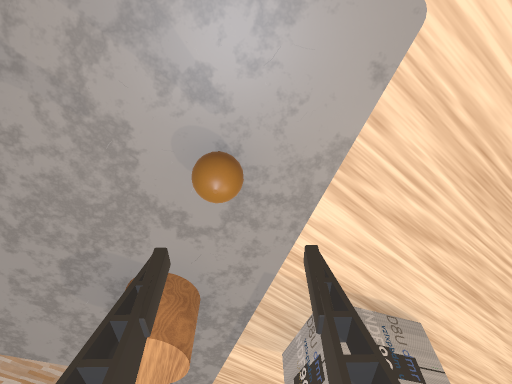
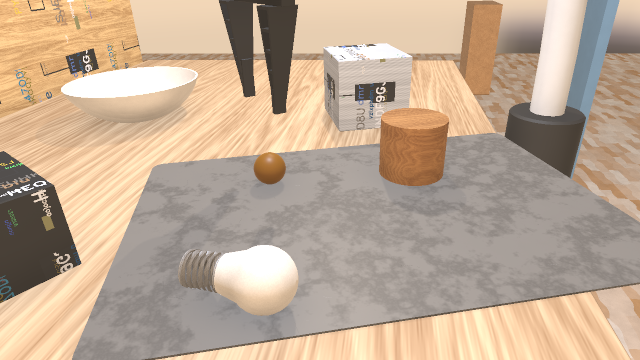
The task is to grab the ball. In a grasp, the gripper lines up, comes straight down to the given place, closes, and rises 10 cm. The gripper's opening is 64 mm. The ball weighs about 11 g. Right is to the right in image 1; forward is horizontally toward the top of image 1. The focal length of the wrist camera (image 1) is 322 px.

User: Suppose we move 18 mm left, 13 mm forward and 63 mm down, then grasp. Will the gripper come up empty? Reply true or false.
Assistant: false

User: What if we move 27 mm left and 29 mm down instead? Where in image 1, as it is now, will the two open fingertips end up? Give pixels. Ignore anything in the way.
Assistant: (132, 219) and (248, 216)

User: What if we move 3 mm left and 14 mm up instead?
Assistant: (156, 278) and (302, 276)

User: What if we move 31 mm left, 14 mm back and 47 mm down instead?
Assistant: (137, 218) and (241, 216)

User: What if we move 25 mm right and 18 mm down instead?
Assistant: (224, 230) and (346, 228)

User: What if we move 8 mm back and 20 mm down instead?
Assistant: (179, 240) and (297, 238)

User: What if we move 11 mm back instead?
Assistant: (172, 272) and (302, 270)
